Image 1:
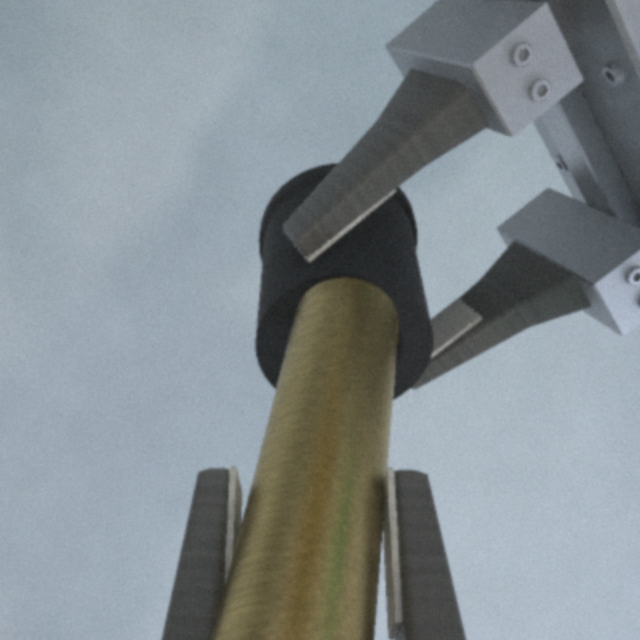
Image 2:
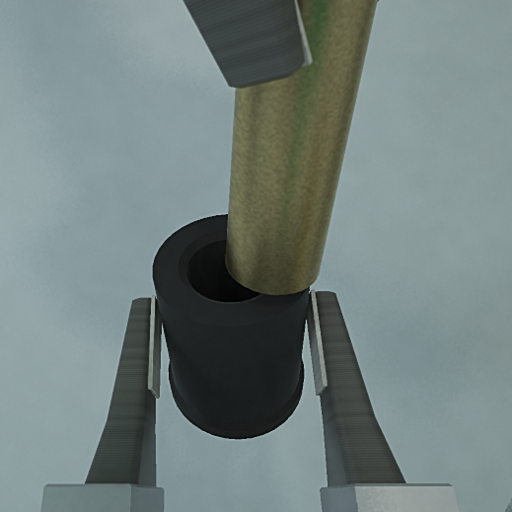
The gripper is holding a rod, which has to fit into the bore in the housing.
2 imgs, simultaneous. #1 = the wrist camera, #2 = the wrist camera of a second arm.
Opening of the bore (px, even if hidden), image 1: (343, 348)
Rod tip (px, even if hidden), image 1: (347, 316)
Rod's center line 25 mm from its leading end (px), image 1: (334, 390)
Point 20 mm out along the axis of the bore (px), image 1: (346, 406)
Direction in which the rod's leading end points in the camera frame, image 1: [0.22, -0.63, 0.75]
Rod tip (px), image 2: (270, 269)
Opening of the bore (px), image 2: (230, 263)
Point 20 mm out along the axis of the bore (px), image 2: (227, 200)
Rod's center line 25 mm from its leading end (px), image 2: (283, 175)
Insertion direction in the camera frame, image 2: [0.09, 0.74, 0.67]
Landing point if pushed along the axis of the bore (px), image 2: (270, 281)
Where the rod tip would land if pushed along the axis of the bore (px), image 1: (346, 306)

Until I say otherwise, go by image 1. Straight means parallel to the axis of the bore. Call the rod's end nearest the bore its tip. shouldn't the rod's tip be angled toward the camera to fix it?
yes

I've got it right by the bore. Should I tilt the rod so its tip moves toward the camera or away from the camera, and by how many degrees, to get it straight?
Tip toward the camera, 1.6°

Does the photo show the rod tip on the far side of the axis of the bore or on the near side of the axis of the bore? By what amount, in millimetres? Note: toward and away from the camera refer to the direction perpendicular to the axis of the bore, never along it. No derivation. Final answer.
12 mm to the near side

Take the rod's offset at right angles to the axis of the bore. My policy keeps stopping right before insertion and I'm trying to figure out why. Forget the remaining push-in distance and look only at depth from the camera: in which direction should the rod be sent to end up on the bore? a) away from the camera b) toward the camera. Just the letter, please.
a

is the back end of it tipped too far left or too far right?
left

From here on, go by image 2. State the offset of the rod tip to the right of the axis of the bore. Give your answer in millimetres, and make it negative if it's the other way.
10

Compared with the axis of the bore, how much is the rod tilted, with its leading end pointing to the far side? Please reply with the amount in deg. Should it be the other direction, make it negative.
-6.0

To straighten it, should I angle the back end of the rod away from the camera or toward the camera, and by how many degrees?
Toward the camera, 6.0 degrees
